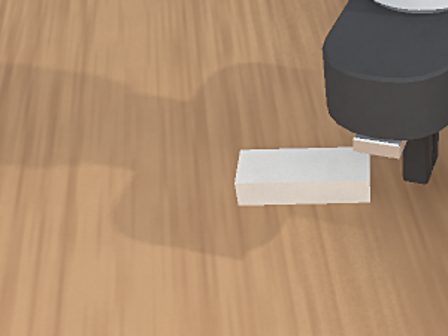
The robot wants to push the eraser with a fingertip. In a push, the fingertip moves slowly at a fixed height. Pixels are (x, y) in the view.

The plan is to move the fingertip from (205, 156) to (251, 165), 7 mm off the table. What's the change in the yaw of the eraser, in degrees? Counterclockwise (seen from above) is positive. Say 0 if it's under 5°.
0
